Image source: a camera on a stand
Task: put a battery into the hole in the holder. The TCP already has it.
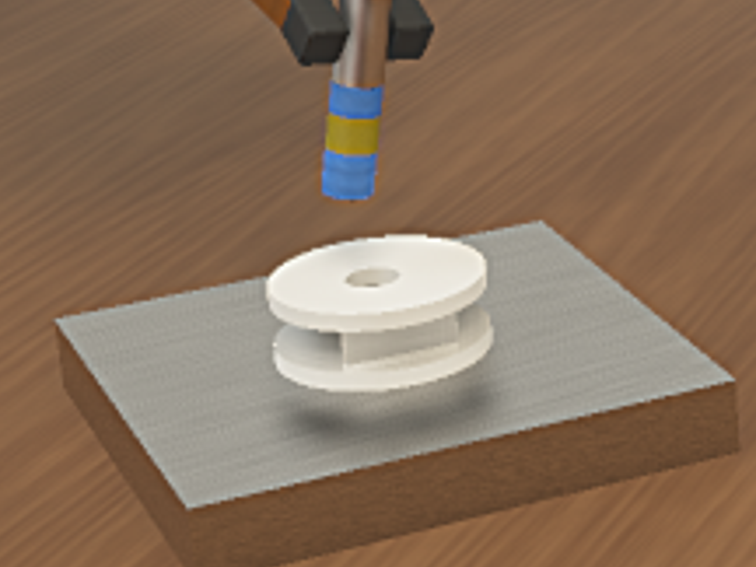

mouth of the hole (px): (372, 277)
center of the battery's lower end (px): (347, 192)
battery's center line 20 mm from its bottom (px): (356, 100)
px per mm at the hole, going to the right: 5.0
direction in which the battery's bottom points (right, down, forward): [-0.15, 0.96, 0.25]
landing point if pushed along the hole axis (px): (355, 272)

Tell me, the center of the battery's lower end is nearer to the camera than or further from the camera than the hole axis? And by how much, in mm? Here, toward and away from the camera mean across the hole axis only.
4 mm further

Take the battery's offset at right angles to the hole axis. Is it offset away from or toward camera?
Away

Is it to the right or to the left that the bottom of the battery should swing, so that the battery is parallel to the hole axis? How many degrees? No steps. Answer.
10° right

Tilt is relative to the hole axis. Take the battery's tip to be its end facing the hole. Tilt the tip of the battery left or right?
Right
